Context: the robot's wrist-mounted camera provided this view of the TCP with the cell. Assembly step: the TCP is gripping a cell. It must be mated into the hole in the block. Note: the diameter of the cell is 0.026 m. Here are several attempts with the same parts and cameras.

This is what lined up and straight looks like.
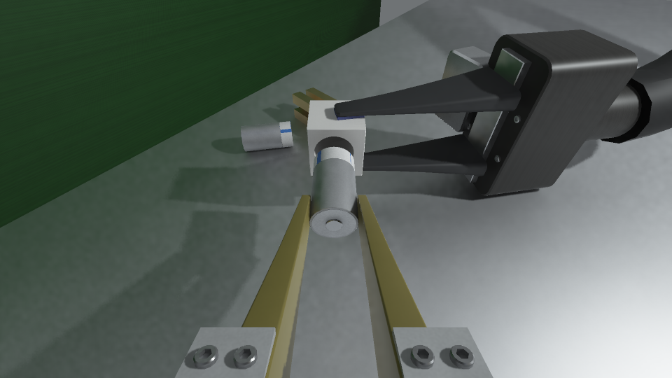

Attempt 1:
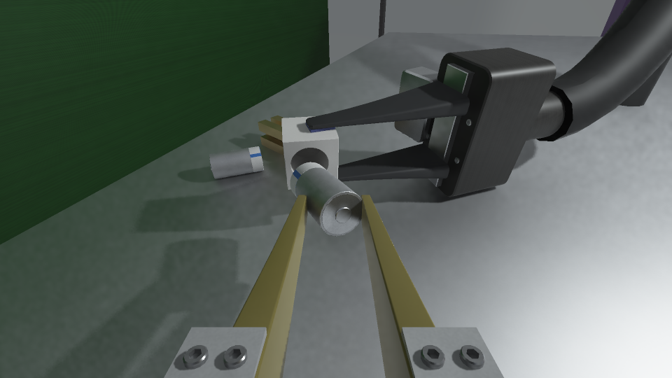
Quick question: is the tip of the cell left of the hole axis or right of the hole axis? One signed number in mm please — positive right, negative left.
-2.5
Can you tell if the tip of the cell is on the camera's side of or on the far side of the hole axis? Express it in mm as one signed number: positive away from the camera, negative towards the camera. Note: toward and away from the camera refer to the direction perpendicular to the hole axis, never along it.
2.8
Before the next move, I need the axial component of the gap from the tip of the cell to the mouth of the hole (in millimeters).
15.1

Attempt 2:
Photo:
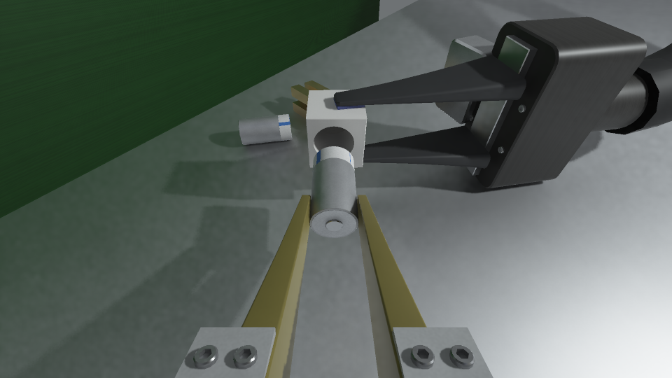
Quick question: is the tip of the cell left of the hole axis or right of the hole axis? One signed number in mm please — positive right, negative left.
-0.3
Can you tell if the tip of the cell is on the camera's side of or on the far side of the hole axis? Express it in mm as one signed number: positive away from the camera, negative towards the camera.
6.9
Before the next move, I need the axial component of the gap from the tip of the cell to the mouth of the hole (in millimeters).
10.1

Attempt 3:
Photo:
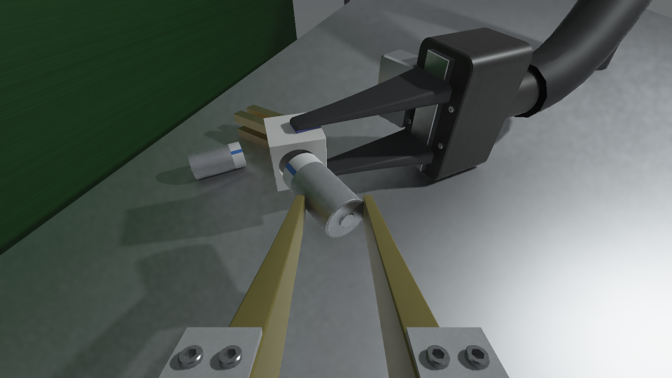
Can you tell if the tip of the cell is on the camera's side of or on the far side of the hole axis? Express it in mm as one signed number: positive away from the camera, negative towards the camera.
-6.8
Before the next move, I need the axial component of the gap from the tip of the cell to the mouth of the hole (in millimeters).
14.2

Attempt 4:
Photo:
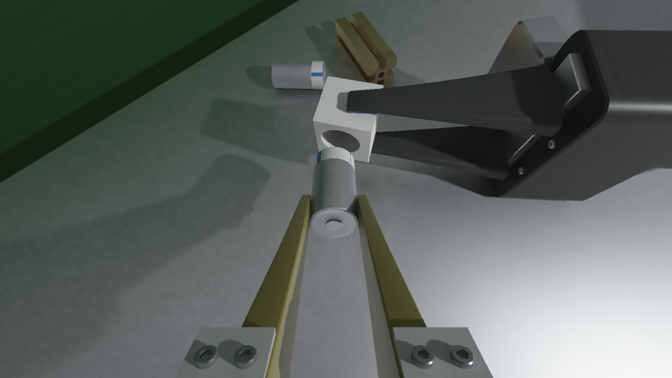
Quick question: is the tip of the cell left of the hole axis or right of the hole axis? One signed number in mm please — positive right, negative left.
-0.2
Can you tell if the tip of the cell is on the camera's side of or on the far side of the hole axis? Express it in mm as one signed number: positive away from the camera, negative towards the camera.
0.1
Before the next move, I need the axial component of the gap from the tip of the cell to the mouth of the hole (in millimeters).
15.8

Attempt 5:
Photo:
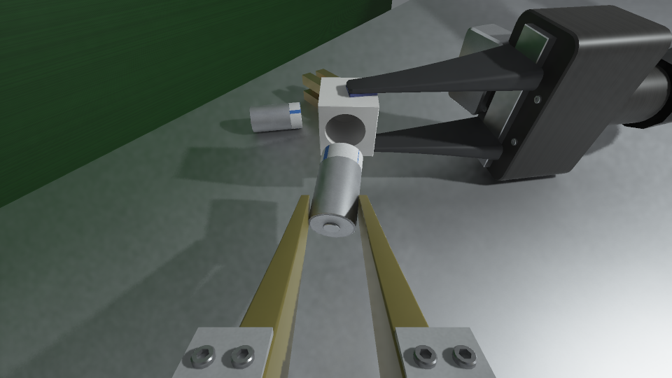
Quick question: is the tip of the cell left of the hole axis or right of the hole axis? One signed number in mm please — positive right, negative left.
-1.6
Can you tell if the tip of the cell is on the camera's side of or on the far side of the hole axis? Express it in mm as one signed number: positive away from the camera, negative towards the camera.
7.2
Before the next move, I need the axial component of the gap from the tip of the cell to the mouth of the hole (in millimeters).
16.7

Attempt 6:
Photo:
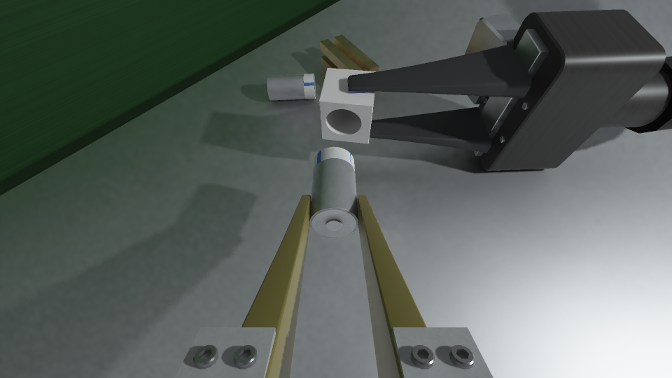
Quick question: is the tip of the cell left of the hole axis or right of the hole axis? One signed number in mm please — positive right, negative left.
-1.6
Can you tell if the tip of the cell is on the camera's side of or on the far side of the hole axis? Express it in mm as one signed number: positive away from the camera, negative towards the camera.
-6.3
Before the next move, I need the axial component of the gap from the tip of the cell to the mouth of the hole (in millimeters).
41.5
